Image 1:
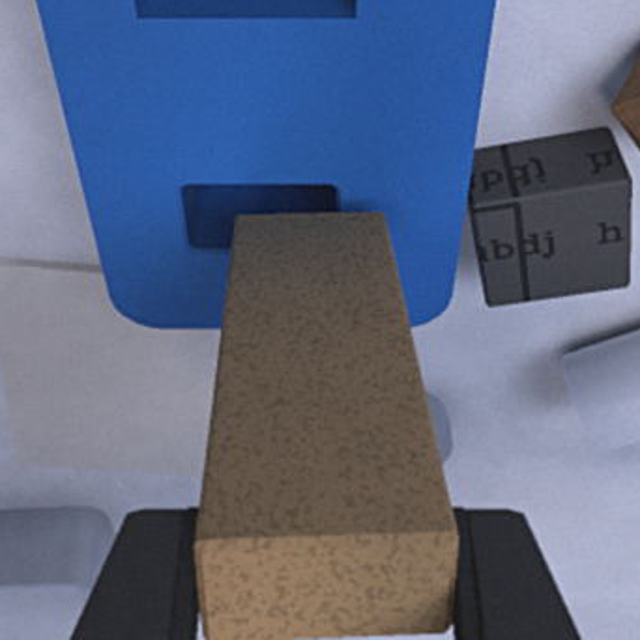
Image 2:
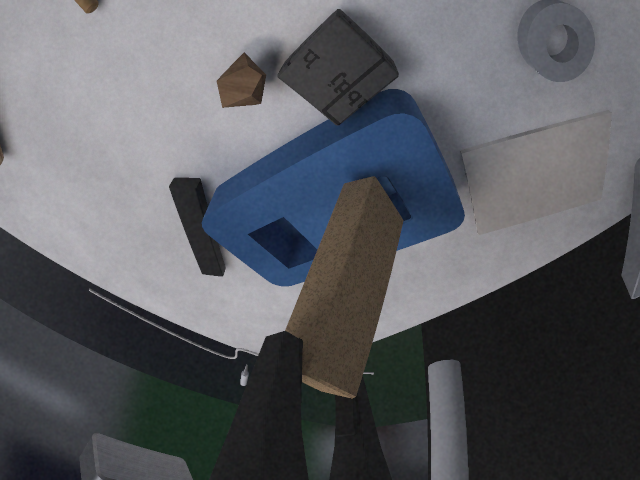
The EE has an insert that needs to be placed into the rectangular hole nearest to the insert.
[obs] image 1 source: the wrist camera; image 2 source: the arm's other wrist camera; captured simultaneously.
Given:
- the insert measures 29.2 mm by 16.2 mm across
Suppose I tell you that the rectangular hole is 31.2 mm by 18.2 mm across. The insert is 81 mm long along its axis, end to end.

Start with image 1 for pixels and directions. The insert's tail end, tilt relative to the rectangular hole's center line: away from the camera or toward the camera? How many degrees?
Toward, 16°
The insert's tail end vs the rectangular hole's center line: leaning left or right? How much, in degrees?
Right, 1°
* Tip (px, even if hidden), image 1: [310, 247]
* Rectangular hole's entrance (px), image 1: [260, 220]
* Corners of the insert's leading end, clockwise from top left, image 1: [239, 217], [380, 214], [378, 277], [243, 280]
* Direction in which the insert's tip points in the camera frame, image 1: [-0.04, -0.42, 0.91]
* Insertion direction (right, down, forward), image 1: [0.00, -0.66, 0.75]
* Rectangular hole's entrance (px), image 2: [383, 205]
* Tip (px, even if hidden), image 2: [375, 201]
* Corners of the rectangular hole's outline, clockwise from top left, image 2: [350, 191], [385, 176], [412, 219], [380, 231]
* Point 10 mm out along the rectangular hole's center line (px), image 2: [384, 220]
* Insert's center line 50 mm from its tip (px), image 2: [343, 302]
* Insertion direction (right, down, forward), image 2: [0.08, -0.76, 0.65]
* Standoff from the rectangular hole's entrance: 7 mm
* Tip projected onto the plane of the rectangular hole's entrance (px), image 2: [374, 190]
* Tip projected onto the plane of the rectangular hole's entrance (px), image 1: [311, 222]
